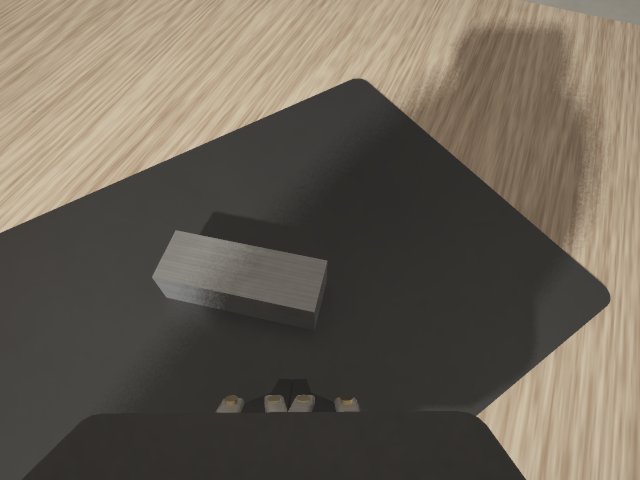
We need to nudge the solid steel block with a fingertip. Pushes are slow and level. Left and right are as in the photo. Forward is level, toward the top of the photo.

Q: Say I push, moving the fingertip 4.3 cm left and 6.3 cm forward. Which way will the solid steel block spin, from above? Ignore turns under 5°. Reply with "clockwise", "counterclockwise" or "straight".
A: clockwise

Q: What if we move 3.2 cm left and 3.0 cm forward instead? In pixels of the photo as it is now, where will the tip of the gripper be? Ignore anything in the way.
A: (222, 321)

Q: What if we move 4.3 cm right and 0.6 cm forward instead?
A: (398, 376)
